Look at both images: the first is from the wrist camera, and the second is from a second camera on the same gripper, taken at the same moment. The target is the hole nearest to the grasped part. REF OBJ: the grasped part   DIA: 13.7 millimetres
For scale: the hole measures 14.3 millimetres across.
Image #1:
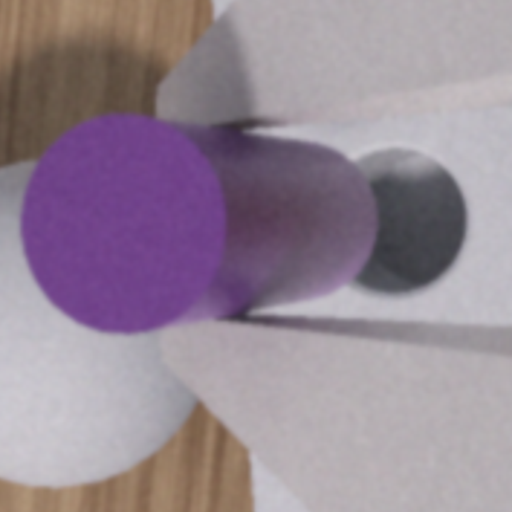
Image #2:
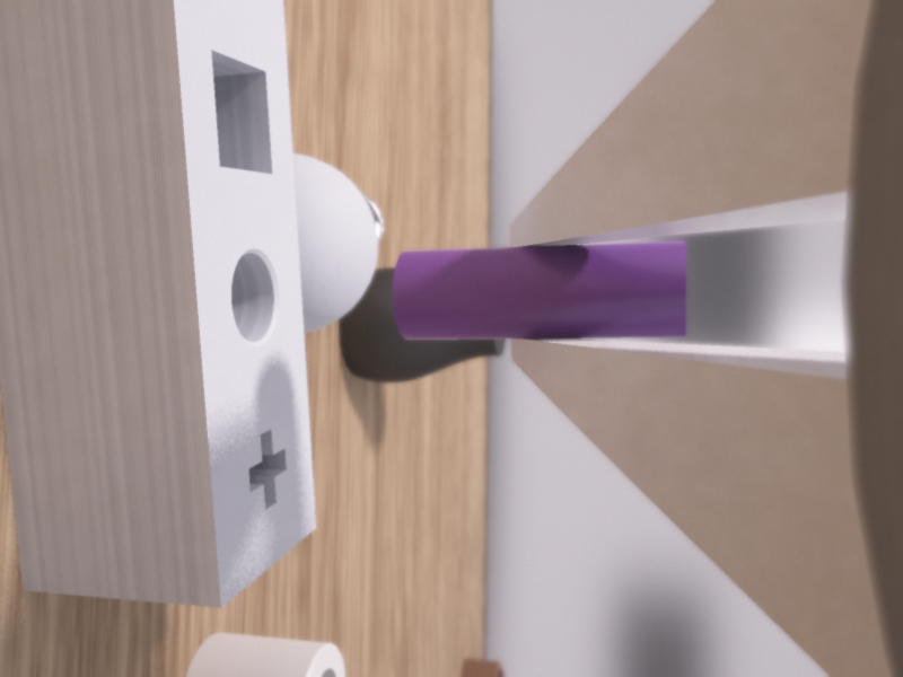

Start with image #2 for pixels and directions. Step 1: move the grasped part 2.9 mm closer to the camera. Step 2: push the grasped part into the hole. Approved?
Yes. It's already straight, so go ahead.
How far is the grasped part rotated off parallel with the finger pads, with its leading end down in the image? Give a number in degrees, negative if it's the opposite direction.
0.0
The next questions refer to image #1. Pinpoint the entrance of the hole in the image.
(392, 220)
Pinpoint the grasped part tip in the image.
(297, 220)
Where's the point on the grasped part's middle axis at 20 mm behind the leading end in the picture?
(225, 222)
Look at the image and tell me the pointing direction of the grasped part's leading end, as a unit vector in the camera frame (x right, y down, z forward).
[0.41, -0.06, 0.91]
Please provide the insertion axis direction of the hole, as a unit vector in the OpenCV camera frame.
[0.41, -0.06, 0.91]
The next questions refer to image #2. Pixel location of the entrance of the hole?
(256, 297)
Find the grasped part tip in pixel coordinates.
(407, 295)
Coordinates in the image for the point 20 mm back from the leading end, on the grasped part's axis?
(535, 292)
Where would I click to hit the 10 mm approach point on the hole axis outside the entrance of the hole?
(314, 296)
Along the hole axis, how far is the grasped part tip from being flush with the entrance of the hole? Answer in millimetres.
24.2 mm
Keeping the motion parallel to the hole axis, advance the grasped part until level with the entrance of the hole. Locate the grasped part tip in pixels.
(265, 298)
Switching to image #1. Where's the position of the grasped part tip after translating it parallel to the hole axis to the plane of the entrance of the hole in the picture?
(362, 219)
